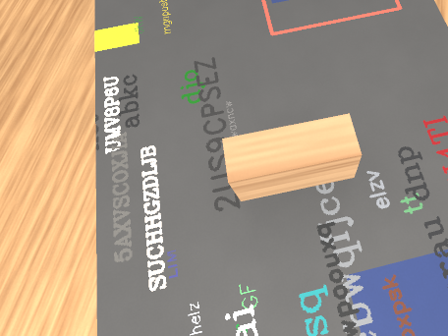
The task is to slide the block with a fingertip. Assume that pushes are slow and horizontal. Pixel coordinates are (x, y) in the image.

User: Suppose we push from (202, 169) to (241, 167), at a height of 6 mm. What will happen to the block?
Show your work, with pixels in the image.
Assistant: In the image, it goes mostly right.
The center of mass is at (292, 159). Projected to the push's height, it's at (293, 166).
The push's line passes through the center of mass.
Pushing right, through the center of mass, slides it with almost no turn.
Answer: It slides along with almost no turn.
